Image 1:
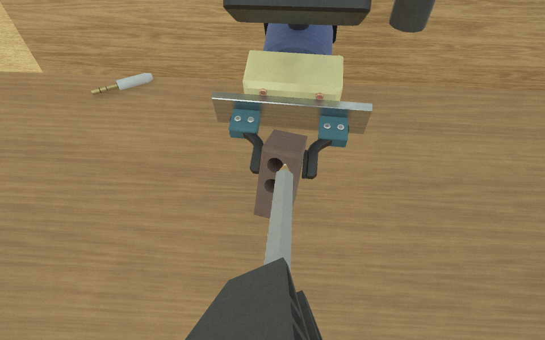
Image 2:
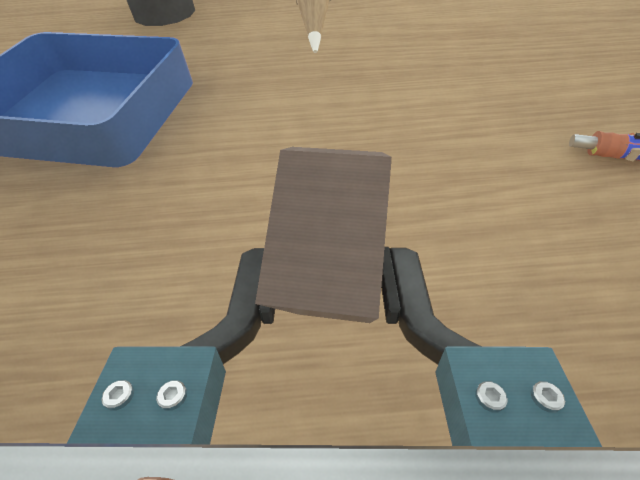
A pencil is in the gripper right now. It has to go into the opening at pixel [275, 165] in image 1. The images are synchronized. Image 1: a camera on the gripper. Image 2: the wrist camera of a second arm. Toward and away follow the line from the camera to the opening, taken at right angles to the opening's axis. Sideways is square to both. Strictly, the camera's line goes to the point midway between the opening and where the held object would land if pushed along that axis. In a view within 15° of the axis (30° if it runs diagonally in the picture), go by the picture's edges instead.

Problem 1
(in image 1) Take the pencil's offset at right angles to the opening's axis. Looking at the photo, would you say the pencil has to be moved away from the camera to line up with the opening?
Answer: Yes

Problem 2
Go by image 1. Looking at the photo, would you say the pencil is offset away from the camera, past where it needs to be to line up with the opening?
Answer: No

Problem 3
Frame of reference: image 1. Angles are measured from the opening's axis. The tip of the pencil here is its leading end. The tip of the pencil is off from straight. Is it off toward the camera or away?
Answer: away

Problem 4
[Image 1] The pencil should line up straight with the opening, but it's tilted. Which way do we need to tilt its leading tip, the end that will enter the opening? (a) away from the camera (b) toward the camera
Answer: b

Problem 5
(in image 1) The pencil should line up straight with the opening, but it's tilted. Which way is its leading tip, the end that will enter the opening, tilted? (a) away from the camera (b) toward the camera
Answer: a

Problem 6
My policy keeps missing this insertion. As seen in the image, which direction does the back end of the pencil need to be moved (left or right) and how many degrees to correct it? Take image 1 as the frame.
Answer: Left, 8 degrees

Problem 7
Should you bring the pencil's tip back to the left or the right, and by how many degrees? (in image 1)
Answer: The right, 8°

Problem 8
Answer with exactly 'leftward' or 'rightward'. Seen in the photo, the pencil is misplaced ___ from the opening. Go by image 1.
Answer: rightward

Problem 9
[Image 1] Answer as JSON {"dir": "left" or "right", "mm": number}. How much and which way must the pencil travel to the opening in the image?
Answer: {"dir": "left", "mm": 4}

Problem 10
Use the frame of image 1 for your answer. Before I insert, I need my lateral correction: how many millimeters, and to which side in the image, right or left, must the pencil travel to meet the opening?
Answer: 4 mm, left
